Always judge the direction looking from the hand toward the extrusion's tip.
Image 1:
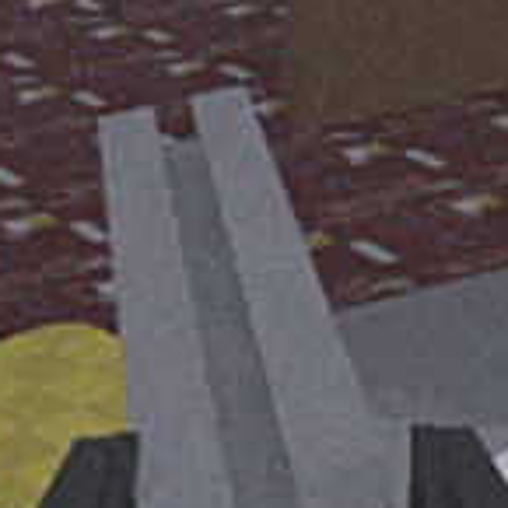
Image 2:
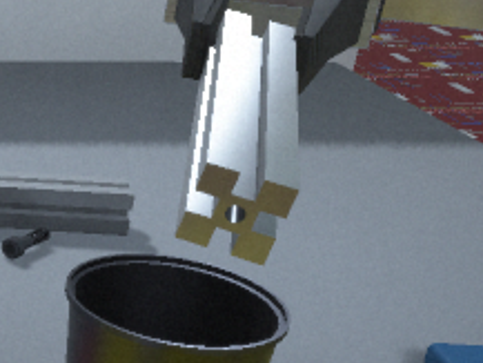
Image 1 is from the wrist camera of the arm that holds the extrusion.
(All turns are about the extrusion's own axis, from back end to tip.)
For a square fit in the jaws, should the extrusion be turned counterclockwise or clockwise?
Clockwise
